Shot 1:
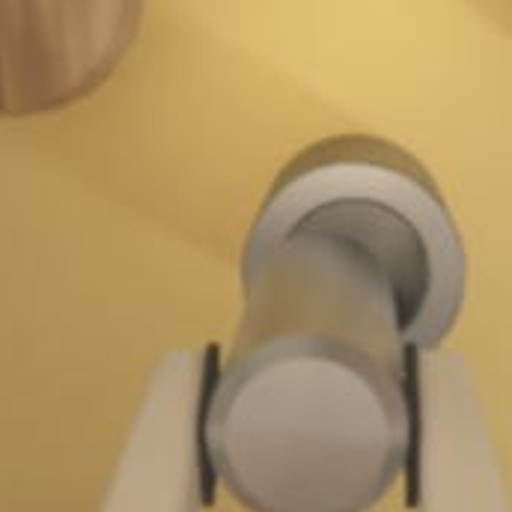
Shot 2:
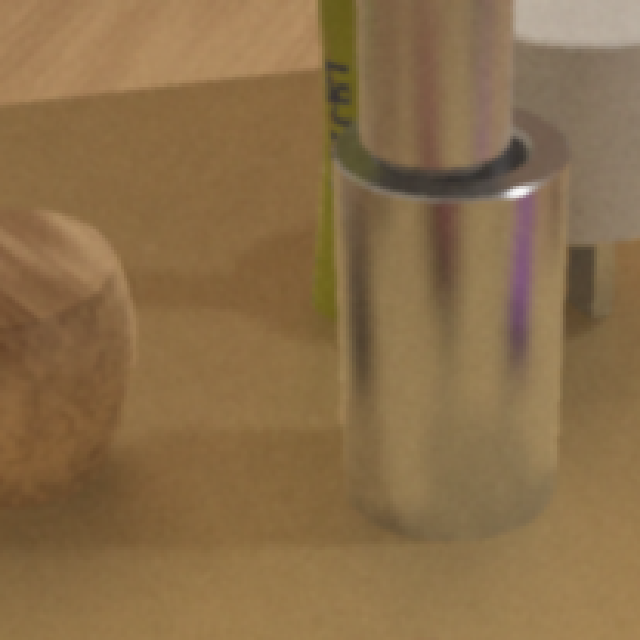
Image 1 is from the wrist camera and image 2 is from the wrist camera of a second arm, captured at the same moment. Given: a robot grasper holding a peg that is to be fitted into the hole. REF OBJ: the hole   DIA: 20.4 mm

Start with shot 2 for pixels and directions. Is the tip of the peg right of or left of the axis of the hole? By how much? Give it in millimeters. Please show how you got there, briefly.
Tip at (435, 151), hole at (451, 147)
Gap along the axis ≈ 1.6 mm
Pushed straight in, it lands at (435, 163)
Its miss has a component of 15.7 px left
Scale that way ≈ 7.58 px/mm
Offset = 15.7 / 7.58 = 2.1 mm
So: left, 2.1 mm

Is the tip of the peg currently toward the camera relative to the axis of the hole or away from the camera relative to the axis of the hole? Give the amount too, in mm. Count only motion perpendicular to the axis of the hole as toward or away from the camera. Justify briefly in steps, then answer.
Tip at (435, 151), hole at (451, 147)
Gap along the axis ≈ 1.6 mm
Pushed straight in, it lands at (435, 163)
Its miss has a component of 16.3 px toward the camera
Scale that way ≈ 3.23 px/mm
Offset = 16.3 / 3.23 = 5.0 mm
So: toward, 5.0 mm

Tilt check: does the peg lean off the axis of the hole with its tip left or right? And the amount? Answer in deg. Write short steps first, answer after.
Tip at (435, 151)
10 mm back along its center line: (435, 70)
If it were straight, that would be at (435, 70)
The difference has a component of 0.4 px right
At about 7.89 px/mm, that's 0.4 / 7.89 = 0.1 mm
Its back end leans asin(0.1 / 10) = 1° that way, so its tip points left
So: left, 1 degree
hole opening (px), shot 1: (353, 274)
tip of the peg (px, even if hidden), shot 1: (322, 298)
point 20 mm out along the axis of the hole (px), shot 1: (353, 299)
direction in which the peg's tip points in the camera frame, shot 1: [0.01, -0.13, 0.99]
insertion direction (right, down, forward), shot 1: [0.01, -0.12, 0.99]
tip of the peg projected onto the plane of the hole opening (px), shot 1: (322, 296)
